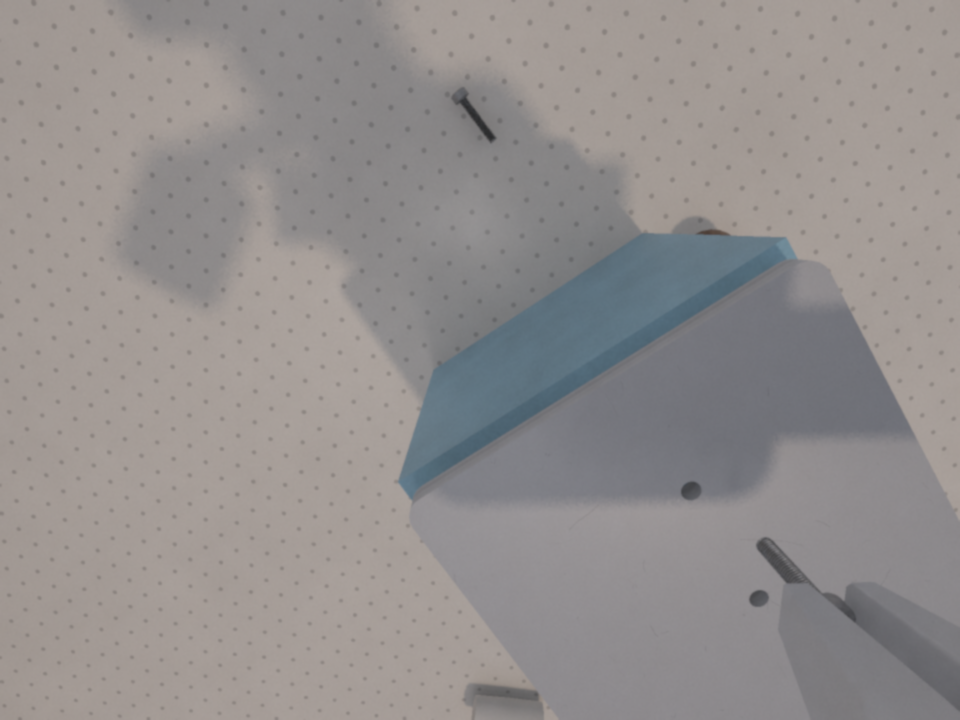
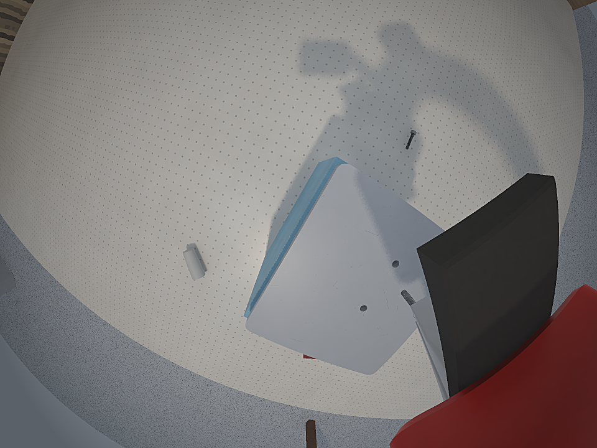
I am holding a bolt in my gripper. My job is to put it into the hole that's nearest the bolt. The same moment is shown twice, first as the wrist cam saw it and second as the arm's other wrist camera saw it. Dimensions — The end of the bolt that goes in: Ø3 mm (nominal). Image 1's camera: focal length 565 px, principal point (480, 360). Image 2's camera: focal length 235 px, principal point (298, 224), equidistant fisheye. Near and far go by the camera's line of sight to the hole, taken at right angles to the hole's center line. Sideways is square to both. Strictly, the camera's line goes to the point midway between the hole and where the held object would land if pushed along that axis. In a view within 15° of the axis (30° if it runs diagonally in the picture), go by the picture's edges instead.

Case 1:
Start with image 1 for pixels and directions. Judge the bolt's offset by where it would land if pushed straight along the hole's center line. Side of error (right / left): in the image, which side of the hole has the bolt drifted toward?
Right
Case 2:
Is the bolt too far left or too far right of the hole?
right
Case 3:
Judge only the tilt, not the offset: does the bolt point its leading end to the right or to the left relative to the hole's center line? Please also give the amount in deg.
0°
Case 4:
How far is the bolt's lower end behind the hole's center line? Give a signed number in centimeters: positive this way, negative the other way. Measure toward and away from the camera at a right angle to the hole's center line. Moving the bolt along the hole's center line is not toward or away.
0.8
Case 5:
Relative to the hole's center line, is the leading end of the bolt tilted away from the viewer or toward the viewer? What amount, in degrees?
0°
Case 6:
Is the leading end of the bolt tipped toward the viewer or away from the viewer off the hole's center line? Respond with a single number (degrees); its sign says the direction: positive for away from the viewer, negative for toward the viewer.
0
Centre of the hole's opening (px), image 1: (691, 491)
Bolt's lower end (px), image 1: (764, 544)
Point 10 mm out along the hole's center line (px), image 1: (712, 517)
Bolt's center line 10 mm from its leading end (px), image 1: (796, 580)
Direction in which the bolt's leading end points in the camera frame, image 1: [0.00, -0.23, 0.97]
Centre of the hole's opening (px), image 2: (395, 264)
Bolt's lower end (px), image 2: (403, 292)
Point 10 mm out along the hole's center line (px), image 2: (403, 272)
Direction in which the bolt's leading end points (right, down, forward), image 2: [0.00, -0.23, 0.97]
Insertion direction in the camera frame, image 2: [0.00, -0.23, 0.97]
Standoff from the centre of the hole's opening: 1.3 cm
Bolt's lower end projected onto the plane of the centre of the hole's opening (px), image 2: (393, 280)
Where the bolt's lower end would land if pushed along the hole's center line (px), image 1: (731, 508)
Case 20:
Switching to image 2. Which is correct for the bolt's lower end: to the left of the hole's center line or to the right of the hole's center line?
Left
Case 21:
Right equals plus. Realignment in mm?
6 mm
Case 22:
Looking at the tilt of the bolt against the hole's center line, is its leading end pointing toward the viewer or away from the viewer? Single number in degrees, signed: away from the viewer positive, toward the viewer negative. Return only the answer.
0
